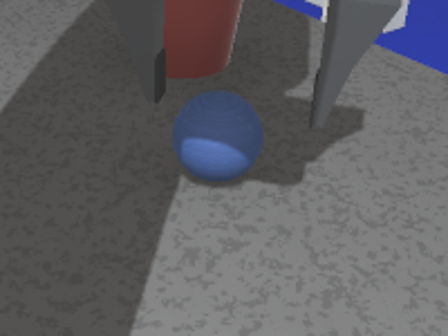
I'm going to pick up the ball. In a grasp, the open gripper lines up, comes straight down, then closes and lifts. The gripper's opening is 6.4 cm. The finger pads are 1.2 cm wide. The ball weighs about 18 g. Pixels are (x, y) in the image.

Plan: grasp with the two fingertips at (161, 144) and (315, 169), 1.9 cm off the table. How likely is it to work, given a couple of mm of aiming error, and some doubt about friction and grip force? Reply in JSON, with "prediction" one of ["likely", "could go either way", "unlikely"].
{"prediction": "could go either way"}
